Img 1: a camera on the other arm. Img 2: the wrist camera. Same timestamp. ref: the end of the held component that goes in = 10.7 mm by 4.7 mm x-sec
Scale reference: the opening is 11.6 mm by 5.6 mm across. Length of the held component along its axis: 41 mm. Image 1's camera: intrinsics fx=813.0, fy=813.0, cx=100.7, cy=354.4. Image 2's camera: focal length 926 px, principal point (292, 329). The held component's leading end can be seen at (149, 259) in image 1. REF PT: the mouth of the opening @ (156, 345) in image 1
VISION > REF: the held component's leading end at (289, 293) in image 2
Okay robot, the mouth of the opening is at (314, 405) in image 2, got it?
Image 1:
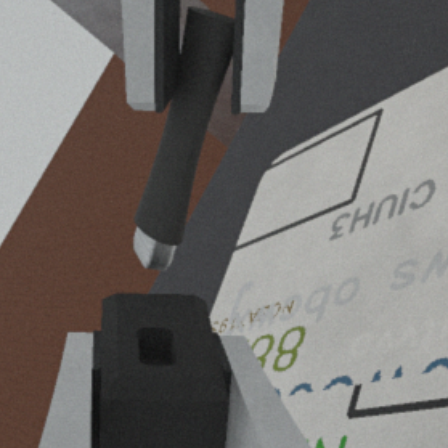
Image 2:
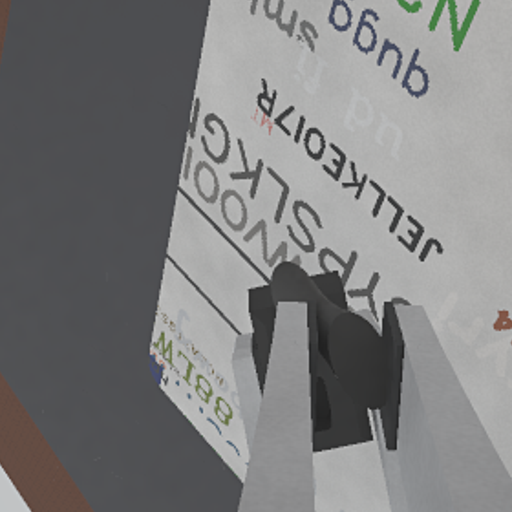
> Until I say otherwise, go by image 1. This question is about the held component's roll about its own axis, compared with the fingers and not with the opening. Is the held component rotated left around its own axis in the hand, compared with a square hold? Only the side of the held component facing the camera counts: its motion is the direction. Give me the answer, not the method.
No
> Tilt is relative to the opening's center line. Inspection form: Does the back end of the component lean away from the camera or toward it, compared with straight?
The back end leans 3° away from the camera.
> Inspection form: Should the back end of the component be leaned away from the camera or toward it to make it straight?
The back end should be leaned 3° toward the camera.
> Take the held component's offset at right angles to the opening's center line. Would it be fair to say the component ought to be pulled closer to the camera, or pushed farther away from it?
pulled
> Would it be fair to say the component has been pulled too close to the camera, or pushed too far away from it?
pushed
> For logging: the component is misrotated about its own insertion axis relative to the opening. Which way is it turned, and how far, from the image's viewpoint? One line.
counterclockwise 11 degrees
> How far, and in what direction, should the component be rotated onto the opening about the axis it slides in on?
11 degrees clockwise
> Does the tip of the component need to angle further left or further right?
Further right
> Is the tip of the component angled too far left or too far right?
Too far left
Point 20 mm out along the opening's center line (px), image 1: (164, 222)
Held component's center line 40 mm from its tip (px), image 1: (213, 22)
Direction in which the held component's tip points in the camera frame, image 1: [-0.22, 0.86, 0.46]
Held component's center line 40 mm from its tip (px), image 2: (358, 359)
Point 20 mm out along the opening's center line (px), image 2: (323, 454)
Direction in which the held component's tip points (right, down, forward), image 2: [-0.24, -0.26, 0.93]
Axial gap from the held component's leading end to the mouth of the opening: 3.7 mm
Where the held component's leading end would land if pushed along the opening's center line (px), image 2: (288, 287)
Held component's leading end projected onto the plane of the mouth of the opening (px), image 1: (148, 278)
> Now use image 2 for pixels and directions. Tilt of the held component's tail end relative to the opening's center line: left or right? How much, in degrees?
Right, 12°
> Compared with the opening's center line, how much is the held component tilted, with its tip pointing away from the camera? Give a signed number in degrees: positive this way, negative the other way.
3
